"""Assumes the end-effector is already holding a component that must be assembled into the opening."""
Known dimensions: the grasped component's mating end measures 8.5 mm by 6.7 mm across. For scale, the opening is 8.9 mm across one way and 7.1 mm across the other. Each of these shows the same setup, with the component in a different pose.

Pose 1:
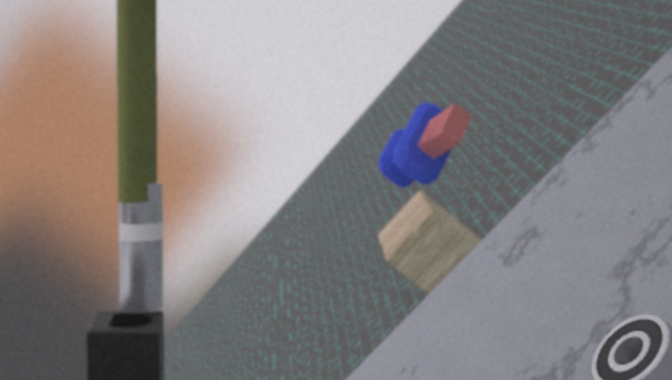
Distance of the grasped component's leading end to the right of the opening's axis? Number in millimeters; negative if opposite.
2
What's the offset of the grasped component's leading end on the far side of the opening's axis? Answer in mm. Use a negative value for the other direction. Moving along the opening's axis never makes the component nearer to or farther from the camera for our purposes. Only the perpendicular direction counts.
4
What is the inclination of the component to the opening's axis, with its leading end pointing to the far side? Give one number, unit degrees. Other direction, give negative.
-5
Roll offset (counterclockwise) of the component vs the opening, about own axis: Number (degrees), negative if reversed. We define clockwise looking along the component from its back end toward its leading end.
-10
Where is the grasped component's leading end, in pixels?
(138, 308)
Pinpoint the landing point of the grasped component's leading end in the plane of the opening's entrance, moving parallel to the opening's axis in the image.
(138, 312)
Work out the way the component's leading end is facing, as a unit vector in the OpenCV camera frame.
[0.00, 1.00, 0.05]

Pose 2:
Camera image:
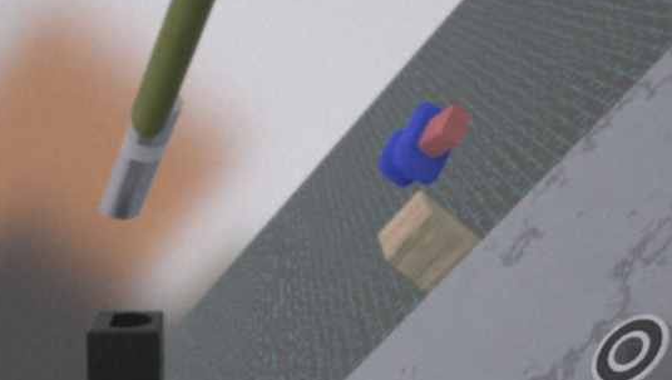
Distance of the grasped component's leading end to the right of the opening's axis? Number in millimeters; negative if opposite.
-1
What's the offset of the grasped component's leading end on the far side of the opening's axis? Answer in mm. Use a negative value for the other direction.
0
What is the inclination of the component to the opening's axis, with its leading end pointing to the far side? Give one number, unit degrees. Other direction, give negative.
31
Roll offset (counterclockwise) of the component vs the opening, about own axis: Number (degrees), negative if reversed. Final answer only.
-1
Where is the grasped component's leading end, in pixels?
(116, 203)
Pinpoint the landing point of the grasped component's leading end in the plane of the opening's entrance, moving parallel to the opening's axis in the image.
(118, 319)
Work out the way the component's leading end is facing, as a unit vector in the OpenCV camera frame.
[-0.34, 0.75, 0.56]

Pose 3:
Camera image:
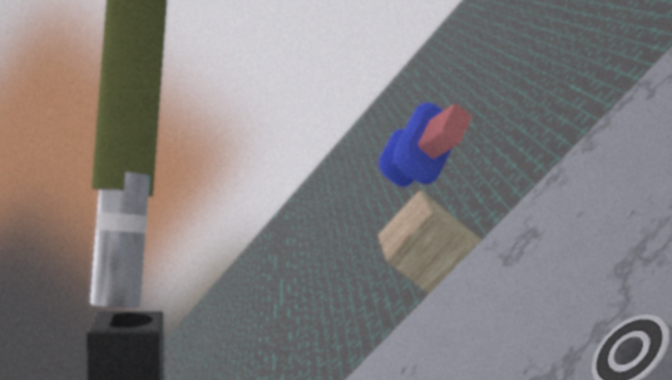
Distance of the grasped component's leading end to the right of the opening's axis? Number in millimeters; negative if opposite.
-2
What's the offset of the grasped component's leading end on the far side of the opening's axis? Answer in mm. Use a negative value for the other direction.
-2
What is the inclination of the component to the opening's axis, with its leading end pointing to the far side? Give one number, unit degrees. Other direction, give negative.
-12
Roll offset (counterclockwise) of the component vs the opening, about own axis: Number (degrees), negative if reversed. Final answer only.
-31
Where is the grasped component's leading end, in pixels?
(114, 305)
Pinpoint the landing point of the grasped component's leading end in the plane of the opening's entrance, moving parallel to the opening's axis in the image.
(115, 323)
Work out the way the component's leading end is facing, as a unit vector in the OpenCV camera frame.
[-0.07, 0.99, -0.08]

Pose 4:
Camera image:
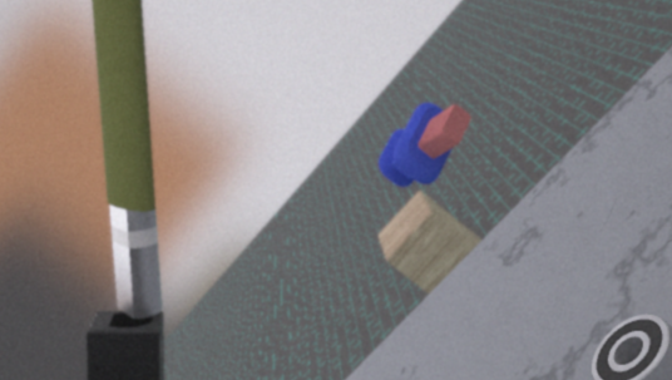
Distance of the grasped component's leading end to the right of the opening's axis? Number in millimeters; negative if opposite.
2
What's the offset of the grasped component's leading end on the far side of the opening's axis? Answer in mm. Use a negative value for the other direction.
4
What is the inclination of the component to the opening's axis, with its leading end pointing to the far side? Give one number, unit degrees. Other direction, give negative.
2
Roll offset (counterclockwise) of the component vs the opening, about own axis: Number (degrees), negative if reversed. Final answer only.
30
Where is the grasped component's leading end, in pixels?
(138, 311)
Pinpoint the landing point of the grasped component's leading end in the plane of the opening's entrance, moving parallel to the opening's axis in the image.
(138, 312)
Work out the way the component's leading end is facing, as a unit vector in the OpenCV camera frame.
[0.05, 0.98, 0.17]

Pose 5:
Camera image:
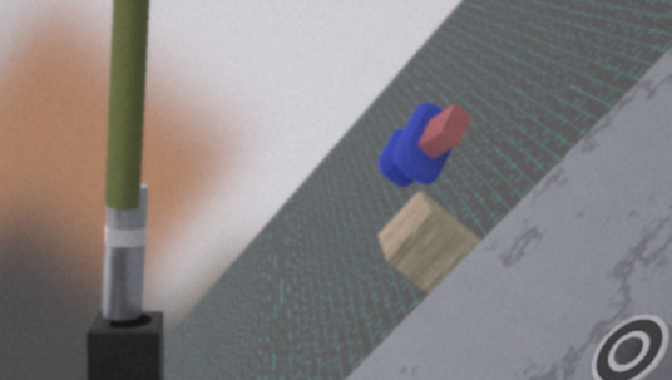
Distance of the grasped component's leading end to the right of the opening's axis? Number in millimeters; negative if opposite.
-2
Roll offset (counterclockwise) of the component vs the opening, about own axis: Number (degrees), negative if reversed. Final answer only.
9
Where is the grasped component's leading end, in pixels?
(117, 313)
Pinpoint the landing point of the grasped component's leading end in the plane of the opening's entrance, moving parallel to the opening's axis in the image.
(117, 319)
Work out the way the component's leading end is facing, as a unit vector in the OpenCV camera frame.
[-0.06, 0.99, 0.13]

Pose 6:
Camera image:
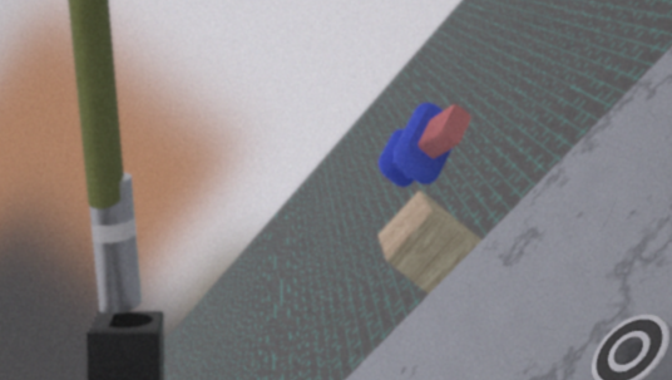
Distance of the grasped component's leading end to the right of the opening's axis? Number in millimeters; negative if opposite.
-2
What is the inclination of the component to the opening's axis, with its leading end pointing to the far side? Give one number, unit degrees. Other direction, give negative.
7
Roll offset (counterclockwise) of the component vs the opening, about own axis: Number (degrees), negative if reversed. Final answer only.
0
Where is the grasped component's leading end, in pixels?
(116, 303)
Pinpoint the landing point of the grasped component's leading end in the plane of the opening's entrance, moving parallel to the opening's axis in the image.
(117, 320)
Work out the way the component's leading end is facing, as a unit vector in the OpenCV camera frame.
[0.06, 0.96, 0.26]

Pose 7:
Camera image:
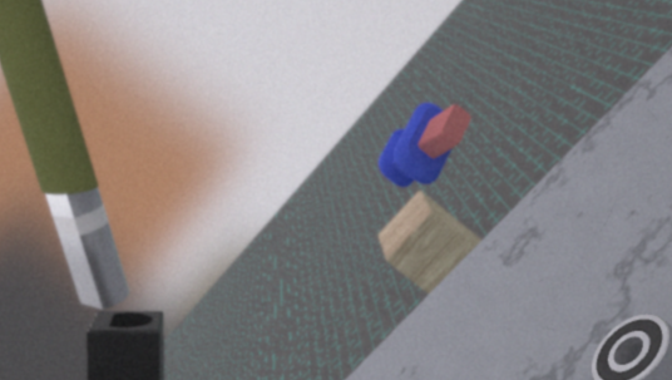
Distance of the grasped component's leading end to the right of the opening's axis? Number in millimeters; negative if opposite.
-4
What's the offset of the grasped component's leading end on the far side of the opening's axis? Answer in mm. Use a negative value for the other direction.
-8
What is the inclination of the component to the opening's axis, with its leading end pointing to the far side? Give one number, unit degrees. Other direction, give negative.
4
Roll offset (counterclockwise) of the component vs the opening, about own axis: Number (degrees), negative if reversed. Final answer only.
38
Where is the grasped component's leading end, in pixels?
(104, 300)
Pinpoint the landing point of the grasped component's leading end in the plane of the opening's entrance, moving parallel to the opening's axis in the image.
(105, 335)
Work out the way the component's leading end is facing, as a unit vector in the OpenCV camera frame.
[0.26, 0.94, 0.22]
